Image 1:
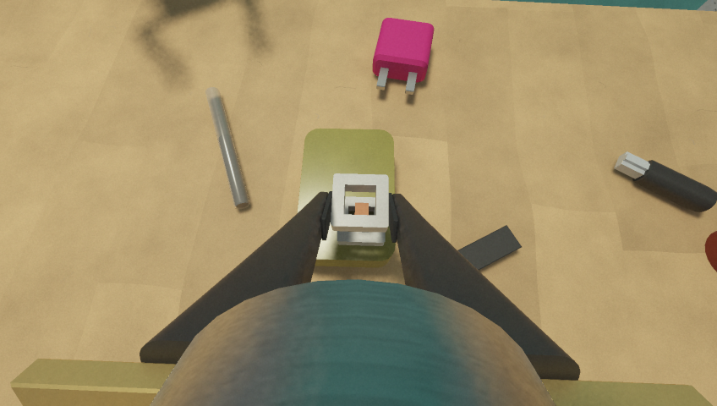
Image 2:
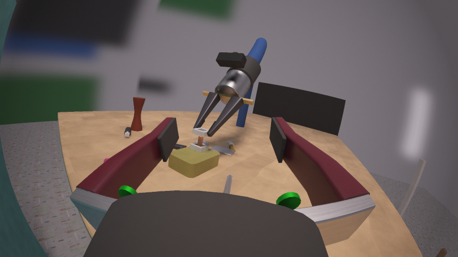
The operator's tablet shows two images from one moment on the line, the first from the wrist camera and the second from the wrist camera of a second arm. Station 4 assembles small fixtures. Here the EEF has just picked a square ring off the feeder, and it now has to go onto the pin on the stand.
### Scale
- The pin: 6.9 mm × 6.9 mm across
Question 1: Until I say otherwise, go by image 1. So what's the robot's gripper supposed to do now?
It's lined up and straight, so guide it straight on.

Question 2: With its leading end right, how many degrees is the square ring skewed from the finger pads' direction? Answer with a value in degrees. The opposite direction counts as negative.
0.0
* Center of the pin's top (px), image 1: (361, 209)
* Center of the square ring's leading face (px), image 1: (360, 206)
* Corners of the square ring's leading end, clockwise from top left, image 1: (334, 181), (386, 182), (386, 232), (331, 231)
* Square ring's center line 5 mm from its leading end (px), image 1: (360, 202)
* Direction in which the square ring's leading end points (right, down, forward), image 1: [0.01, 0.34, 0.94]
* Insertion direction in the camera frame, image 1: [0.01, 0.34, 0.94]
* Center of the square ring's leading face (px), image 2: (201, 134)
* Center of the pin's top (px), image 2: (201, 136)
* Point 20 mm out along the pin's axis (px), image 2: (202, 126)
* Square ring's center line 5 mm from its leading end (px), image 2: (202, 131)
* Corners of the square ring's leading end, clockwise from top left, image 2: (191, 133), (200, 131), (211, 135), (203, 137)
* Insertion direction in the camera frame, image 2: [-0.19, 0.96, 0.18]
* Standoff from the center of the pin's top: 0.4 cm
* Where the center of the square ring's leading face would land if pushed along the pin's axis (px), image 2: (201, 136)
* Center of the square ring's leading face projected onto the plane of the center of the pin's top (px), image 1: (359, 208)
